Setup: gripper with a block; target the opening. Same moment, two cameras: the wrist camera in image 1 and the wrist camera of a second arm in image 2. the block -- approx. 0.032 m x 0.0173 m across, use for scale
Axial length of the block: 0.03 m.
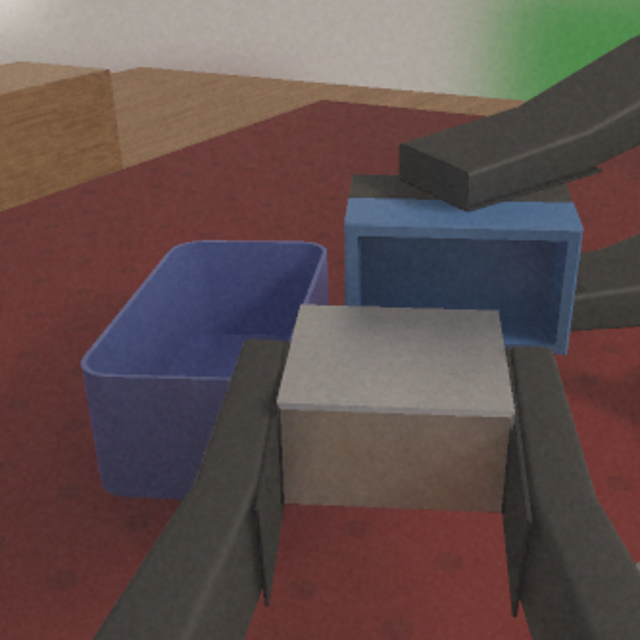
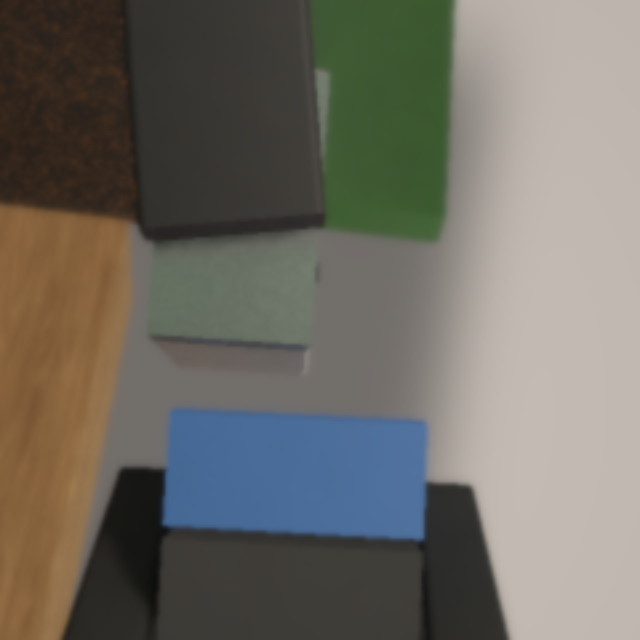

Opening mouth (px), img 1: (459, 291)
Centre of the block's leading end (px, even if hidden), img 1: (397, 351)
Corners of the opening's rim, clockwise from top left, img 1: (357, 235), (568, 241), (555, 345), (357, 338)
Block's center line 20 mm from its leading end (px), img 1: (394, 420)
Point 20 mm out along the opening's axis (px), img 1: (464, 353)
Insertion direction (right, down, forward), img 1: [0.06, -0.48, 0.88]
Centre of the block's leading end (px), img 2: (235, 360)
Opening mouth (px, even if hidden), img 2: (297, 423)
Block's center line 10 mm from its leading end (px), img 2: (241, 276)
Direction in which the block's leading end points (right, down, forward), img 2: [-0.07, 1.00, -0.06]
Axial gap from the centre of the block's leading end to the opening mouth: 8 mm
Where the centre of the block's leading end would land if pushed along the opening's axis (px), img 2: (231, 424)
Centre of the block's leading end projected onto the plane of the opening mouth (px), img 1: (398, 329)
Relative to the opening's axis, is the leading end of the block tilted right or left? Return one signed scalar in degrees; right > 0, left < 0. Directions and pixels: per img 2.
-1.2
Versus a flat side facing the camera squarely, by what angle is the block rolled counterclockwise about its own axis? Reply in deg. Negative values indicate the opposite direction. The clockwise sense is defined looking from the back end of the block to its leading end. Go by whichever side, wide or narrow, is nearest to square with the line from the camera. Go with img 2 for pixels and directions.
-3.1
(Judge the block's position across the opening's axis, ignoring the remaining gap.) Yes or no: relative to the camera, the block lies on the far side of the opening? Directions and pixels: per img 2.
Yes
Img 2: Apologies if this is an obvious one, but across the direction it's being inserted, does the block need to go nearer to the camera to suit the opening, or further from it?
nearer
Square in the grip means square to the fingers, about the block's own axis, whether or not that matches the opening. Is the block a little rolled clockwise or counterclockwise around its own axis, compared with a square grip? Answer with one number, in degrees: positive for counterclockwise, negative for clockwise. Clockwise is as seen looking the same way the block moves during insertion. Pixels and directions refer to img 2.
0.0
